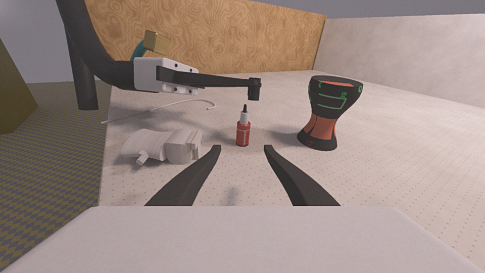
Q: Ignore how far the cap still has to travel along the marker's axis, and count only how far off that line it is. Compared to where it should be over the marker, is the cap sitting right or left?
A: right
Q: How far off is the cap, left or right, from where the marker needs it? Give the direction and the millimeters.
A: 10 mm right
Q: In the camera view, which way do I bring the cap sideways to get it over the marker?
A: To the left
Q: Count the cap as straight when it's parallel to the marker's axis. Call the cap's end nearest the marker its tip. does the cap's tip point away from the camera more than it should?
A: no
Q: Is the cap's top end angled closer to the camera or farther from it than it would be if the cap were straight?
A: It's angled farther from the camera.
